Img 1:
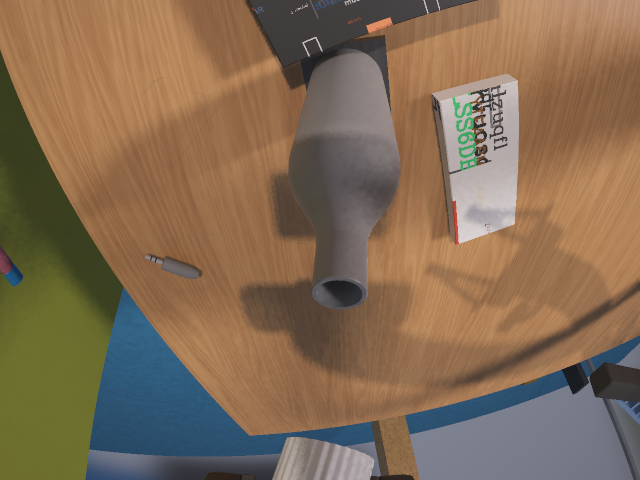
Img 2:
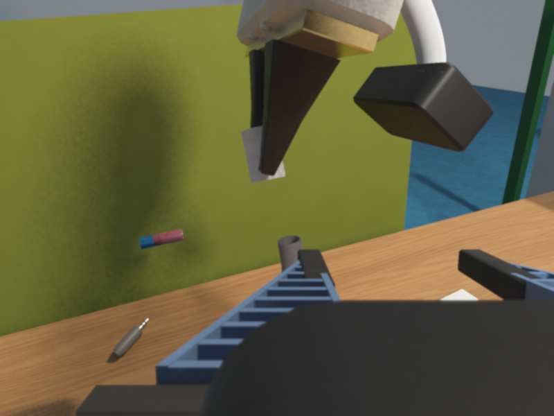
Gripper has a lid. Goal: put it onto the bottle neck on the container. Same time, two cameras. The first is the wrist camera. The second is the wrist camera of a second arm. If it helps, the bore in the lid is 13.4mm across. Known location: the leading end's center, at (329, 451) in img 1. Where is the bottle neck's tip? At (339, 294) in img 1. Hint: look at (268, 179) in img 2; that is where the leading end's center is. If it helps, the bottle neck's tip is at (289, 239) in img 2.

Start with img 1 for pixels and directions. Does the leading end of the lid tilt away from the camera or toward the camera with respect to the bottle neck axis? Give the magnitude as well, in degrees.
0°
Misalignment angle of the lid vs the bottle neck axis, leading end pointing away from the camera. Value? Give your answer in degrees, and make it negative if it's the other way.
0
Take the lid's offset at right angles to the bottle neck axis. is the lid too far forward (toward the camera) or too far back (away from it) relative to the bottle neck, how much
too far back, 5.9 mm
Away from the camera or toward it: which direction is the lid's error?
Away from the camera.
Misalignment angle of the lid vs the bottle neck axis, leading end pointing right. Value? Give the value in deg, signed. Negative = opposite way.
11
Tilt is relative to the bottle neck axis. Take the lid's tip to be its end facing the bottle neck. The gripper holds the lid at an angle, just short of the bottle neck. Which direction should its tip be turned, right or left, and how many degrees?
Left, 11 degrees
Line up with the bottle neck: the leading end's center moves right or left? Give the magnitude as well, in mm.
Right, 0.1 mm
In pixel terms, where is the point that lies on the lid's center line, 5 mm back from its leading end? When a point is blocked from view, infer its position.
(322, 475)
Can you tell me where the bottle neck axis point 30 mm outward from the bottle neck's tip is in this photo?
(331, 426)
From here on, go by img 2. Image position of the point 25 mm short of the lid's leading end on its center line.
(258, 129)
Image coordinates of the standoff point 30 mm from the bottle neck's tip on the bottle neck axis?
(280, 184)
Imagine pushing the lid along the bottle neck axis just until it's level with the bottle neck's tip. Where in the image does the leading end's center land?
(278, 242)
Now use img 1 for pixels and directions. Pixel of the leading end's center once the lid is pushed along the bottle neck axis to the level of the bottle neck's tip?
(338, 308)
